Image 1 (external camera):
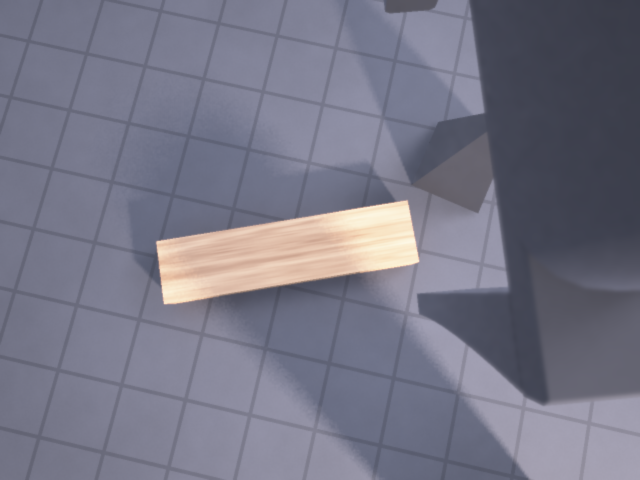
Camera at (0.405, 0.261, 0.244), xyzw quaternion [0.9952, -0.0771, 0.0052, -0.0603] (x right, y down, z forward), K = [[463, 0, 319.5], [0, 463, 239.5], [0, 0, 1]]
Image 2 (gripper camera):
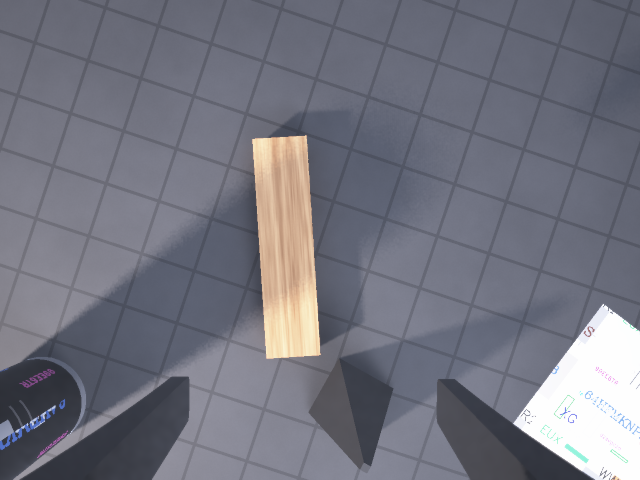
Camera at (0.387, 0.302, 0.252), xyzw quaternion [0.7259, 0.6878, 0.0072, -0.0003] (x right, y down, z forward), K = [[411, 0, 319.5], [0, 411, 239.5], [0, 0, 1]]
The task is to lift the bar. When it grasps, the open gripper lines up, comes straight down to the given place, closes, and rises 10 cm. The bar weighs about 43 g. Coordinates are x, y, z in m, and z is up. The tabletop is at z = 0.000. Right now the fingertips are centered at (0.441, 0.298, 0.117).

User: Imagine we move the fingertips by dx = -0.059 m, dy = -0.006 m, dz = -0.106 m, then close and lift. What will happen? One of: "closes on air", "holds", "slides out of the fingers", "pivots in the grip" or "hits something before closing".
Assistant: holds
